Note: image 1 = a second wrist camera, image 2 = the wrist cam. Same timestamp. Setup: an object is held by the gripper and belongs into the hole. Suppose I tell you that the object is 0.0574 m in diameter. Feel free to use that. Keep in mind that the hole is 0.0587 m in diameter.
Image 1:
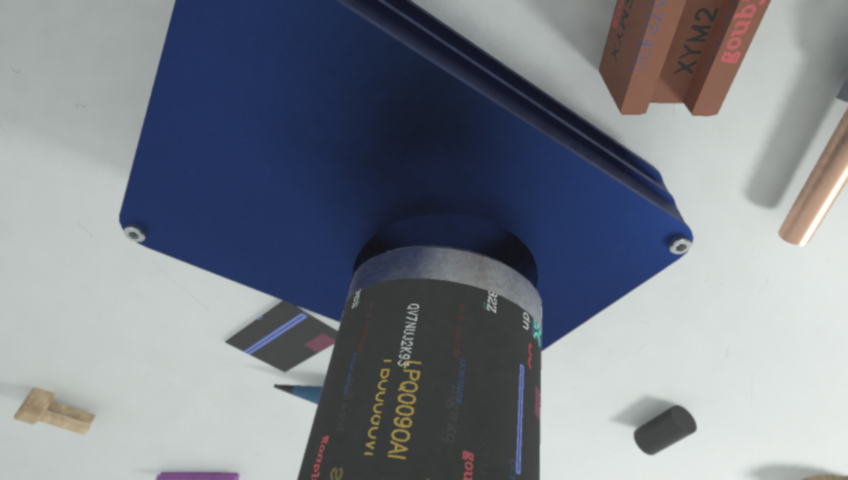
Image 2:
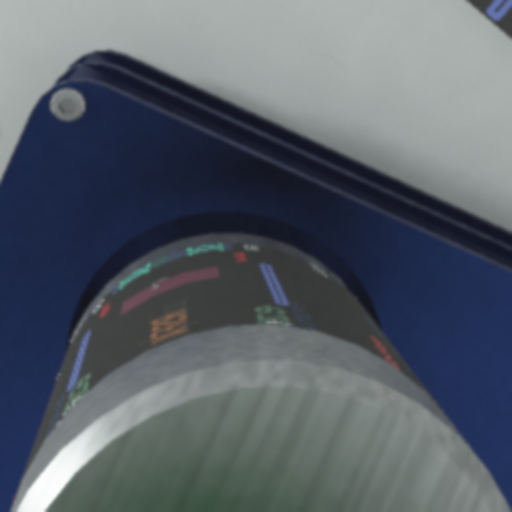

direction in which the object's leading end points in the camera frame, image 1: [0.16, -0.81, 0.57]
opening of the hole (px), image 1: [444, 283]
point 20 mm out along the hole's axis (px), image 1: [444, 335]
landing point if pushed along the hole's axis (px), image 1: [445, 279]
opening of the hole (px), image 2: [225, 363]
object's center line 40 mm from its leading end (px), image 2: [240, 494]
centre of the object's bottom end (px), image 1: [445, 296]

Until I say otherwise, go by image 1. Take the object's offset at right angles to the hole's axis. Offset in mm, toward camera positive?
2 mm

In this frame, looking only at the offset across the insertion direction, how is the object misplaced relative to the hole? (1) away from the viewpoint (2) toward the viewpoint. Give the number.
2
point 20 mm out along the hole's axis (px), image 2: [220, 425]
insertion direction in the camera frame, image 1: [0.04, -0.69, 0.72]

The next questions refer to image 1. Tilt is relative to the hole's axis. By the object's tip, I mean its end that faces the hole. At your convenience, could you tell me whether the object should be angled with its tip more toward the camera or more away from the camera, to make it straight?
Away

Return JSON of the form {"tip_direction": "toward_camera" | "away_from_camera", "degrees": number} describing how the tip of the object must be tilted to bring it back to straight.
{"tip_direction": "away_from_camera", "degrees": 10.6}
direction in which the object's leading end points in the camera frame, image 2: [-0.10, 0.02, 1.00]
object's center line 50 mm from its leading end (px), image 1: [420, 472]
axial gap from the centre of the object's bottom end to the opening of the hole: 7 mm
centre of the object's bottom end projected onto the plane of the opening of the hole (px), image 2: [225, 373]
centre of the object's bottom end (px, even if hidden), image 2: [224, 393]

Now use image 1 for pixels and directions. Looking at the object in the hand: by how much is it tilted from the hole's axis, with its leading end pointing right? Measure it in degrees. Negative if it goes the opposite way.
7.3

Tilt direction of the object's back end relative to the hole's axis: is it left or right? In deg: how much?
left, 7.3 deg

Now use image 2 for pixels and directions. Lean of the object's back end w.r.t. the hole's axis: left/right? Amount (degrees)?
right, 4.6 deg

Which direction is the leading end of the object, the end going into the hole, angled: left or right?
left
